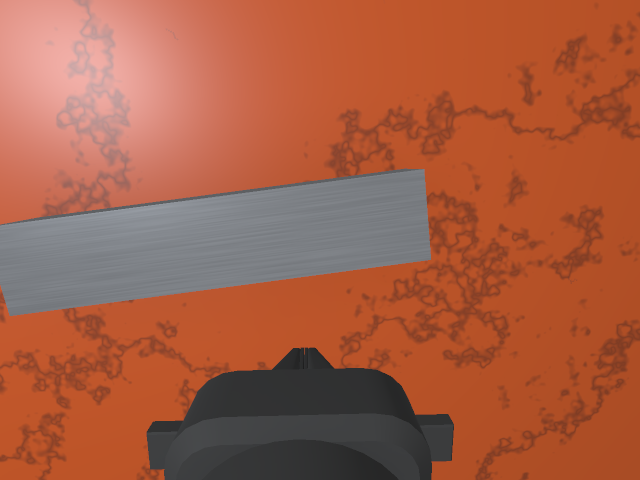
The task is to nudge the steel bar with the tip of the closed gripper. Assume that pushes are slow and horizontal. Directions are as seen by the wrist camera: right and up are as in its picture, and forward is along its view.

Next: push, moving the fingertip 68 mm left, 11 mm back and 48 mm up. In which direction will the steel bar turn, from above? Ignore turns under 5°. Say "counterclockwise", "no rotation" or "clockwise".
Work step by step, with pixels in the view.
The push goes from (304, 358) to (139, 252).
In the view, it goes mostly left.
The center of mass is at (221, 237). Projected to the push's height, it's at (216, 240).
The push's line passes below the center of mass.
Pushing left, below the center of mass, turns it clockwise.
Answer: clockwise

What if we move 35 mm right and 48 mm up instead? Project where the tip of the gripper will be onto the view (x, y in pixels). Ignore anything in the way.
(383, 251)

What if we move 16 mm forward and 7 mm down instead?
(305, 363)

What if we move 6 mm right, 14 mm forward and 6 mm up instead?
(319, 337)

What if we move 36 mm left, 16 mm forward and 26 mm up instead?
(231, 295)

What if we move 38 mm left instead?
(217, 358)
